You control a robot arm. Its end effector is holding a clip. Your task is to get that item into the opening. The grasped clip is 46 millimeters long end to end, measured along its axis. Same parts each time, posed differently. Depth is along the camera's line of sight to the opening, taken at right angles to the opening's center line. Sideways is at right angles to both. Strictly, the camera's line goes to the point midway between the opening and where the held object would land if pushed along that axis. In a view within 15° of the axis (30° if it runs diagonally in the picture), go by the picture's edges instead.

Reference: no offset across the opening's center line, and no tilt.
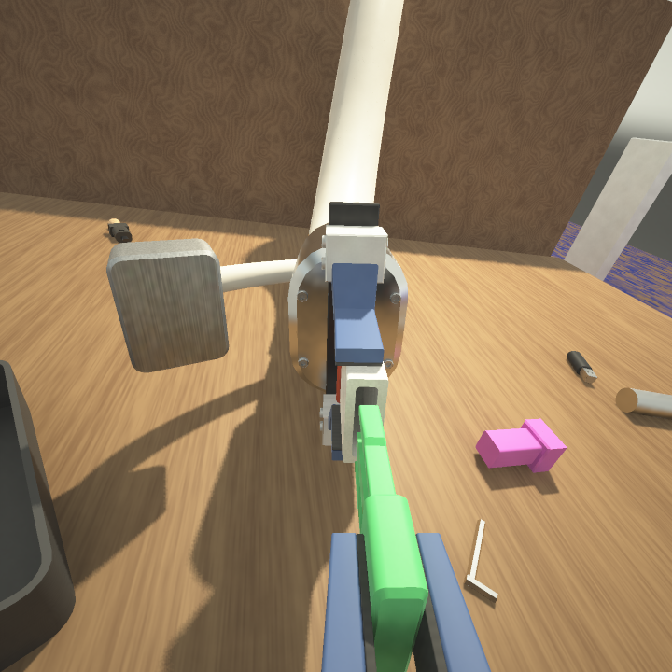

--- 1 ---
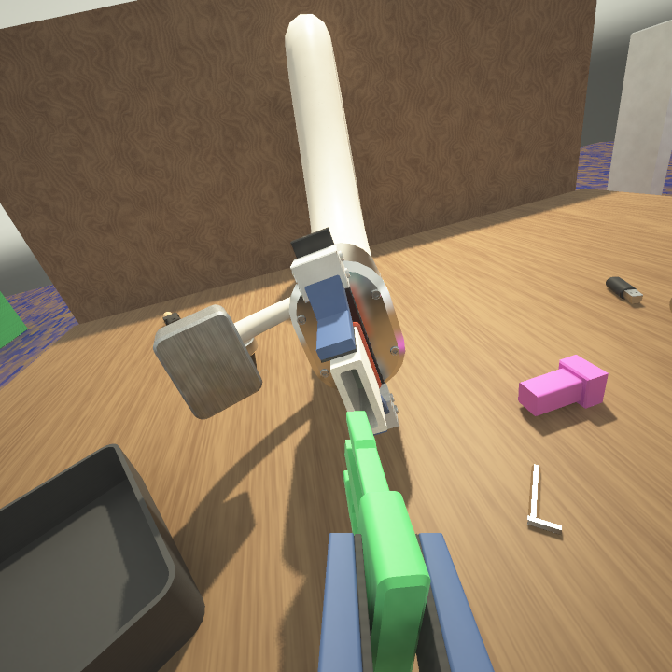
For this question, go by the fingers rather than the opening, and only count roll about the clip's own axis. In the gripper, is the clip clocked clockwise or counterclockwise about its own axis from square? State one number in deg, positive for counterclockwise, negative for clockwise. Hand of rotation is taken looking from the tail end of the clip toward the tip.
0

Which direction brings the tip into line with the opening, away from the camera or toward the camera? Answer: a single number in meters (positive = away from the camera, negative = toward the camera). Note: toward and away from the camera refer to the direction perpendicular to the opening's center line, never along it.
+0.005

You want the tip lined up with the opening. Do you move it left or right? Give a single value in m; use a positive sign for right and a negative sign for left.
+0.003
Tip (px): (353, 445)
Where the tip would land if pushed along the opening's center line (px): (350, 390)

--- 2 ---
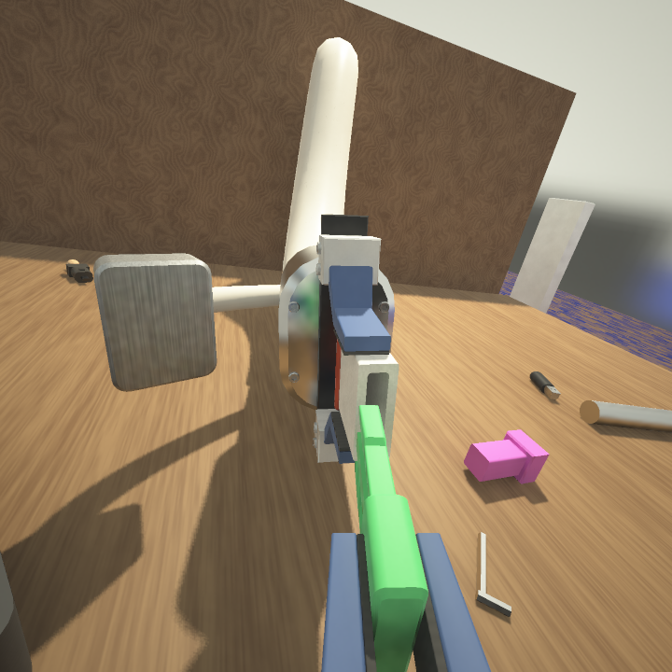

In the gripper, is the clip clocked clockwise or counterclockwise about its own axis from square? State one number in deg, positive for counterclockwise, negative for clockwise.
0

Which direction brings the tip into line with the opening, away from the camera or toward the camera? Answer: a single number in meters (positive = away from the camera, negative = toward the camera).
-0.003

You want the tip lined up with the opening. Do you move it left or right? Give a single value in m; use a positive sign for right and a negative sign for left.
+0.005
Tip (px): (365, 437)
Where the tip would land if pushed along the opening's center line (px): (362, 427)

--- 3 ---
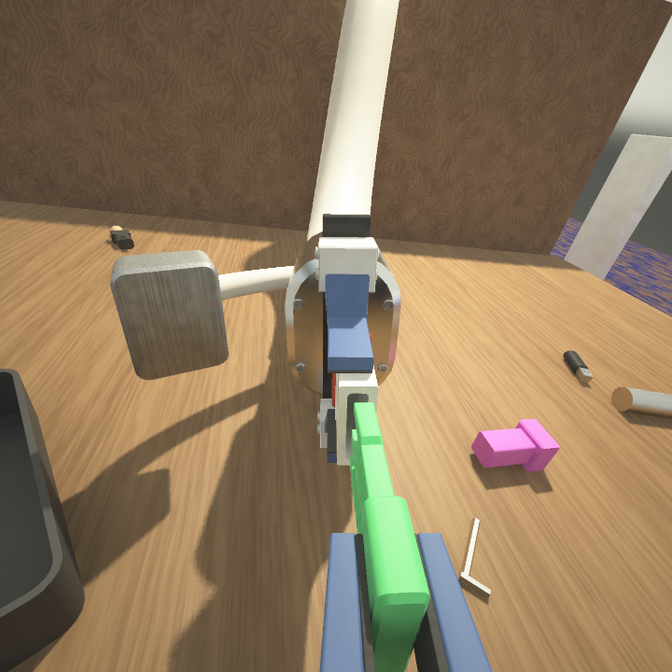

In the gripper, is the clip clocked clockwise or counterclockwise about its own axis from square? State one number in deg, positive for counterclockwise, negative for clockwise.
0

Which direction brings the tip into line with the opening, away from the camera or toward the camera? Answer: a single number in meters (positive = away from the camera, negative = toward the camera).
+0.006

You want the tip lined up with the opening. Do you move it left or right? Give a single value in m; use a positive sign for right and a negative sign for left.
-0.001
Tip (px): (360, 434)
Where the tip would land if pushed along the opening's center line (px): (358, 413)

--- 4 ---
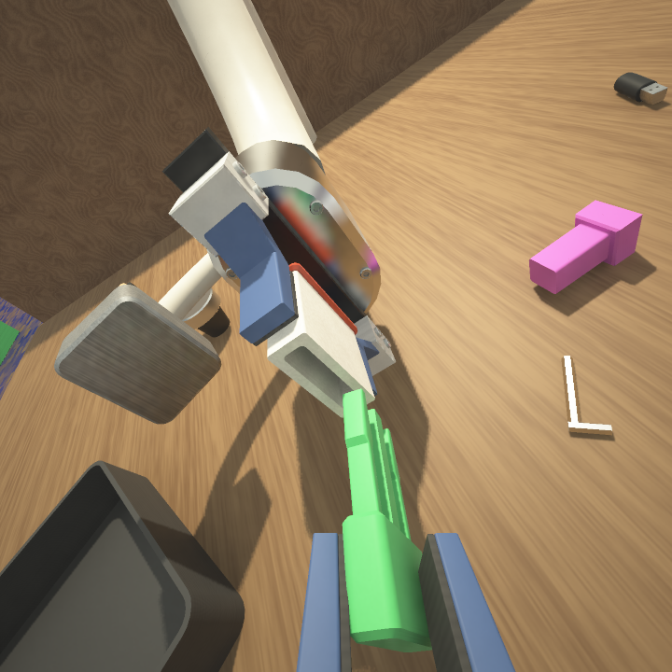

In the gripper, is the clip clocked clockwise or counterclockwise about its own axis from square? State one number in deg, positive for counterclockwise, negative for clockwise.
+26

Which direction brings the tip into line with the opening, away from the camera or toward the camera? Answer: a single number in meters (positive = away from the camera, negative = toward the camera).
-0.012

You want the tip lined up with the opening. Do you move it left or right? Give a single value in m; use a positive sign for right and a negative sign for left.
-0.009
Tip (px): (368, 414)
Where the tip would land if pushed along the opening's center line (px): (364, 401)

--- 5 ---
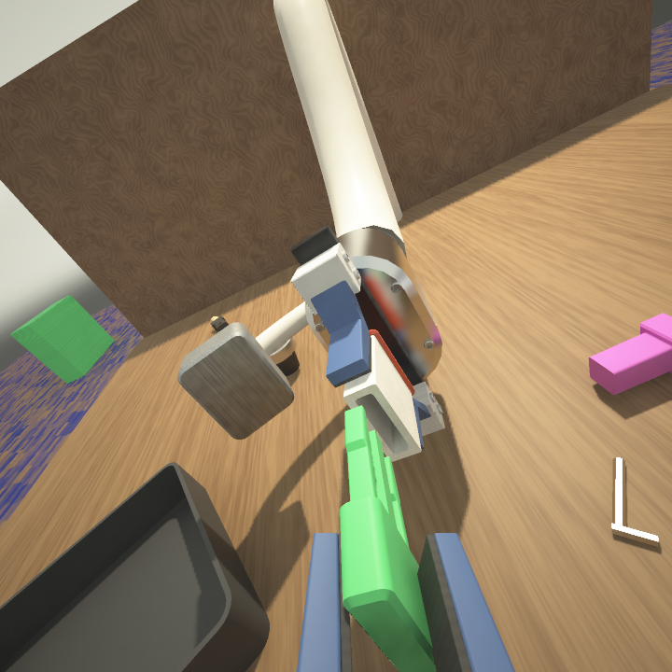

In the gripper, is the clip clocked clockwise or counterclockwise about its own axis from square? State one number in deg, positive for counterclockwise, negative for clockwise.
+26

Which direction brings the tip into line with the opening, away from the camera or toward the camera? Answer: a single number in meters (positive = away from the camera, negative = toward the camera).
+0.007

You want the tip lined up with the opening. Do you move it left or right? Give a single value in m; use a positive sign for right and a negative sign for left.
+0.005
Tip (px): (369, 437)
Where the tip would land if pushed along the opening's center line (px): (369, 408)

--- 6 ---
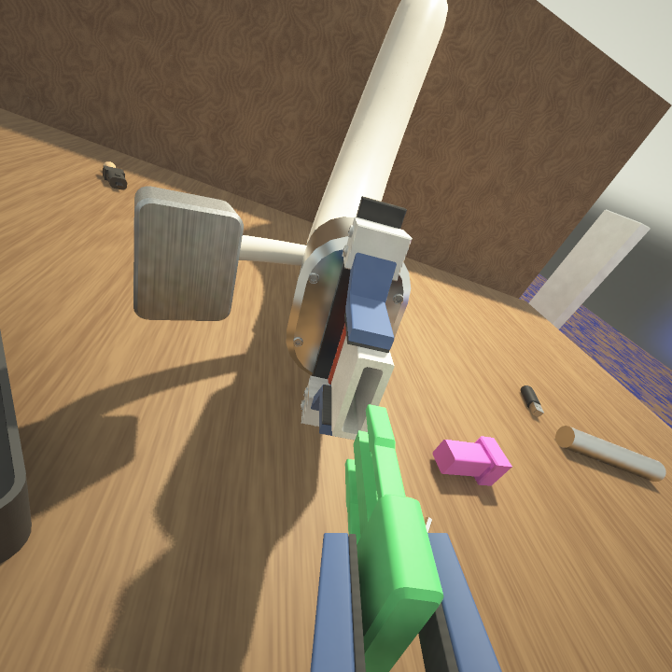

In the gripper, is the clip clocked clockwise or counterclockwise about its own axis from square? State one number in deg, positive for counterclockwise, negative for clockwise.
-13

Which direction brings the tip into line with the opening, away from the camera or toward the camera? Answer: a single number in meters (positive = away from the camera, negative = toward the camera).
0.000

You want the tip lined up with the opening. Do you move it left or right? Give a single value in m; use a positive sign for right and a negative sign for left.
0.000
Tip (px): (364, 437)
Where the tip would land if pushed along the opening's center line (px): (360, 402)

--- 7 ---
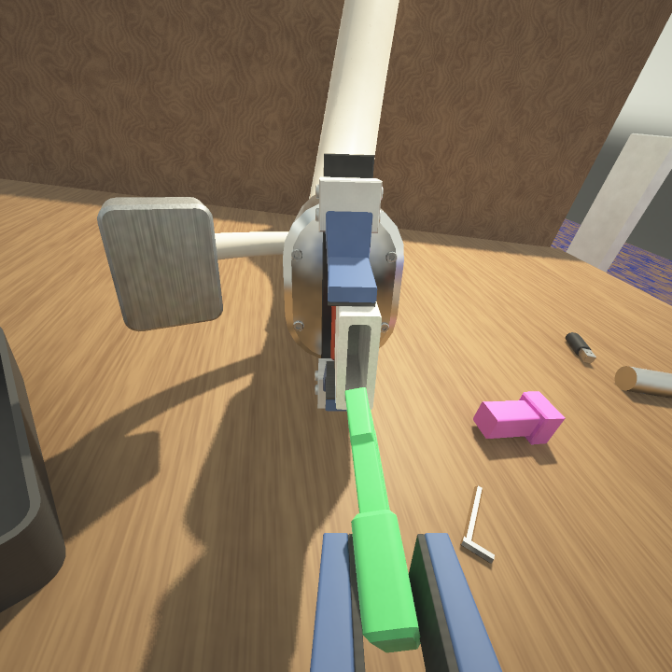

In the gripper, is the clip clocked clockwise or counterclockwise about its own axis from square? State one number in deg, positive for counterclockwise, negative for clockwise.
+13

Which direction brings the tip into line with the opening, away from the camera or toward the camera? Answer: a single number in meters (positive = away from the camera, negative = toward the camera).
-0.007
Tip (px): (361, 414)
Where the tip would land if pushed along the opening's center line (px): (357, 385)
